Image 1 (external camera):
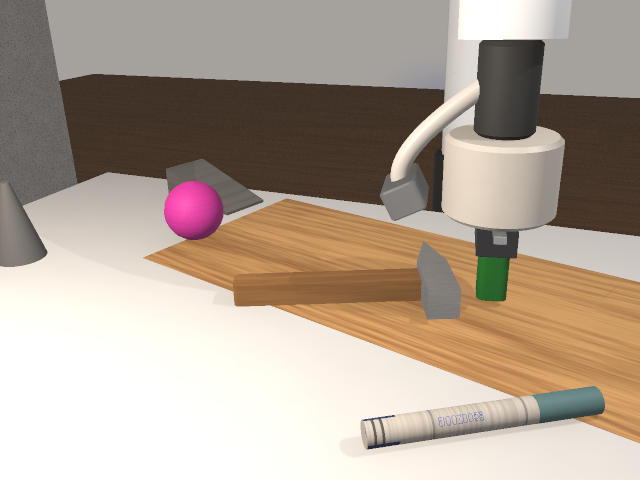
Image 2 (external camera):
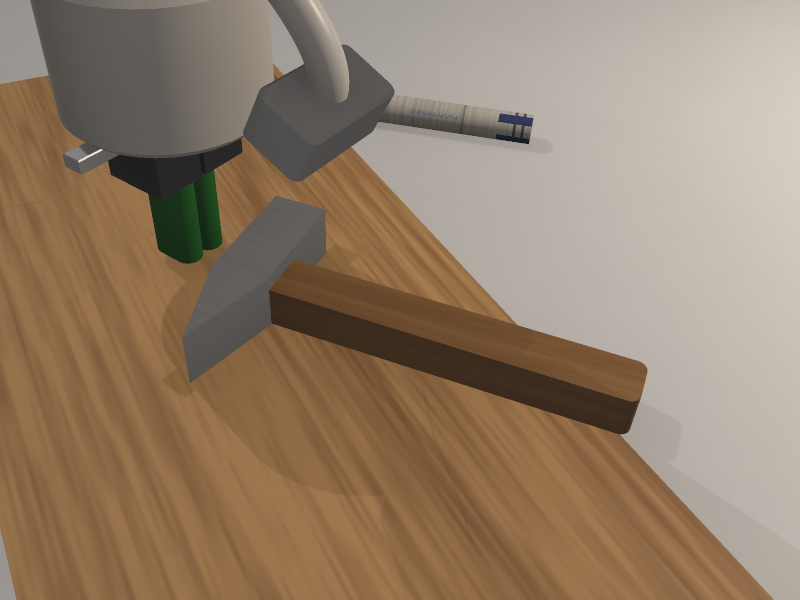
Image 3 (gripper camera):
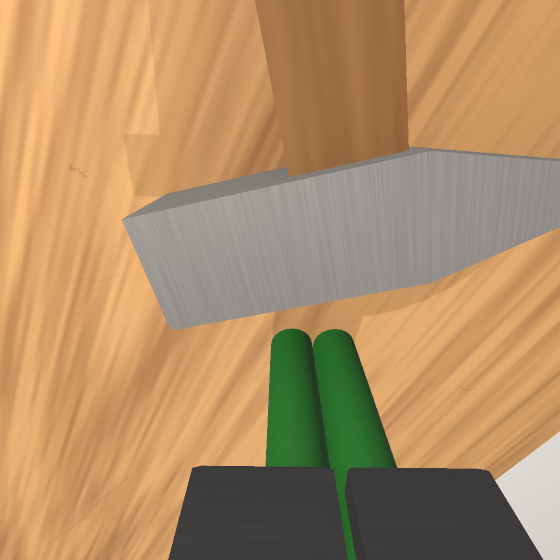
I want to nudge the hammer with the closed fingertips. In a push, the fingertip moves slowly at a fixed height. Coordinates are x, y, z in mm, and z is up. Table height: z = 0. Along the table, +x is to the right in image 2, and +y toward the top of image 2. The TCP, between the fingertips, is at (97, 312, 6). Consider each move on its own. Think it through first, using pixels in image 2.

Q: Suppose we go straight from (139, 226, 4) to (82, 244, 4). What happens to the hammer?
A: Center of mass: (277, 279)
Path: (259, 392) to (119, 353)
Looking along the push, its line passes 54 mm left of the center of mass.
Pushing on the left turns it clockwise.
Answer: It slides, and turns clockwise by about 30° (seen from above).

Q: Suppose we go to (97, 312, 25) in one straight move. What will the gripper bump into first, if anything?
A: Path of the gripper's tip: (190, 244) to (185, 208)
Height above the table: 6 mm to 25 mm
Nothing is in the way.
Answer: Nothing

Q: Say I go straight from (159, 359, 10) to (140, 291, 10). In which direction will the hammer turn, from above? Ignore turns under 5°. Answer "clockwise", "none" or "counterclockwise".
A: Center of mass: (277, 279)
Path: (334, 182) to (281, 269)
Looking along the push, its line passes 2 mm right of the center of mass.
That leaves almost no lever to turn it.
Answer: none

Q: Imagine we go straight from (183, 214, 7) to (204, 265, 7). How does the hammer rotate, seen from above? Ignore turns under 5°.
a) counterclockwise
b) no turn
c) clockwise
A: Center of mass: (277, 279)
Path: (378, 416) to (430, 322)
Looking along the push, its line passes 66 mm right of the center of mass.
Pushing on the right turns it counterclockwise.
Answer: a

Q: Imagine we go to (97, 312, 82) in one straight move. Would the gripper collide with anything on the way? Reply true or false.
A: Path of the gripper's tip: (190, 244) to (167, 88)
Height above the table: 6 mm to 82 mm
Nothing is in the way.
Answer: false
